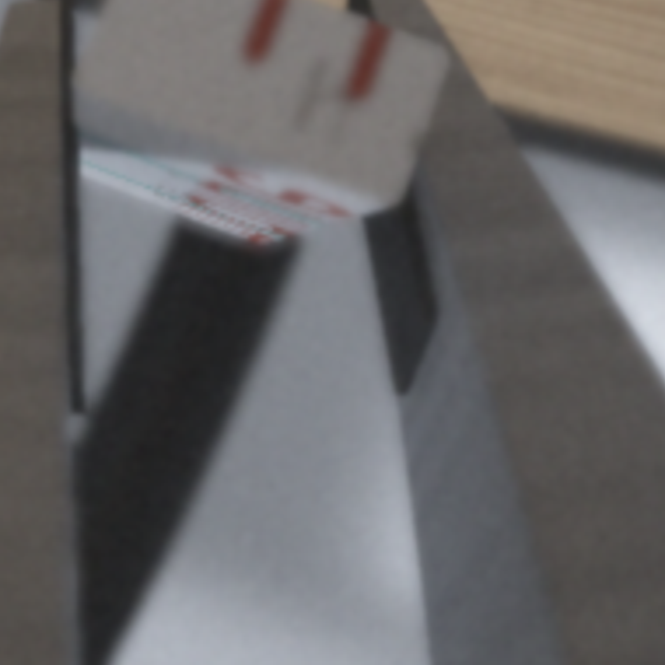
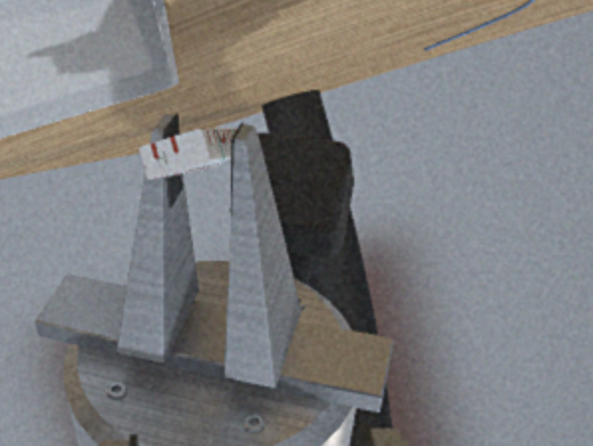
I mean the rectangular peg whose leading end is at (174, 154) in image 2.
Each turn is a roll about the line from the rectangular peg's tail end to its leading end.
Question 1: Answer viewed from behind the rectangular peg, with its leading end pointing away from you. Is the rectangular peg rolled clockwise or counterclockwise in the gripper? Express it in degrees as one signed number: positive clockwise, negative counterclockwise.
+24

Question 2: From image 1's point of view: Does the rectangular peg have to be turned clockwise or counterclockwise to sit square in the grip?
counterclockwise

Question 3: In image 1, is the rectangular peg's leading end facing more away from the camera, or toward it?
away

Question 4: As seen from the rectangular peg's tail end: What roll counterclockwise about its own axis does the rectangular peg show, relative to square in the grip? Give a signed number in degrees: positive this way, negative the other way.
-24
